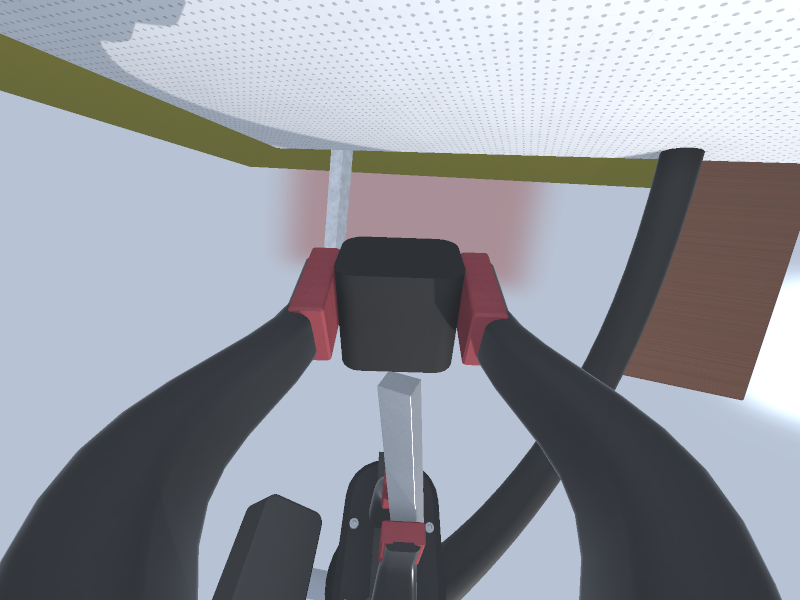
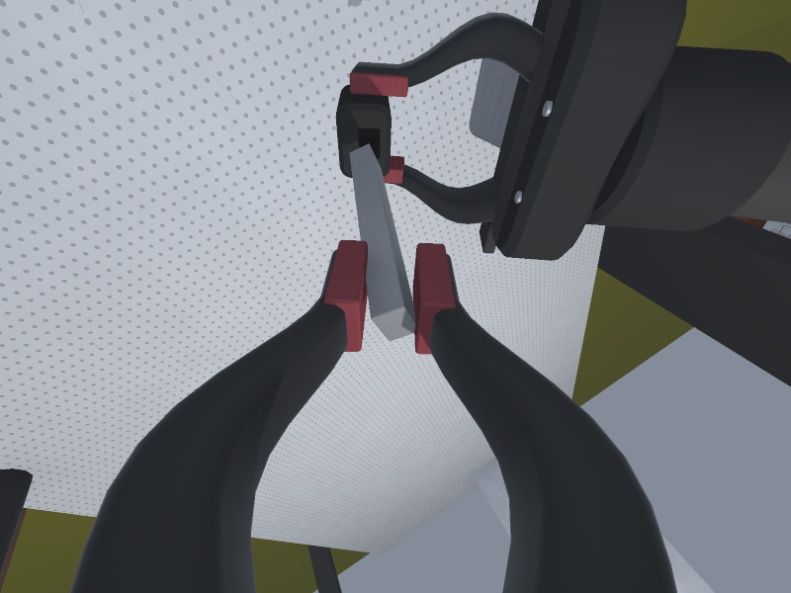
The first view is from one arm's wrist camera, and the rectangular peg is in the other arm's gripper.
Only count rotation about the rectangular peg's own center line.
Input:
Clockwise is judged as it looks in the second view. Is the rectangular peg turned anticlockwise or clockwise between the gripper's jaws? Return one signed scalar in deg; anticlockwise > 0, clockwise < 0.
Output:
23.7

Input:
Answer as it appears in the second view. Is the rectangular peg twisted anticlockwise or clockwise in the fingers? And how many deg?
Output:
anticlockwise, 23.7°

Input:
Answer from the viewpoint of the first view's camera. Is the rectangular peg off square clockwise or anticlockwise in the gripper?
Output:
clockwise
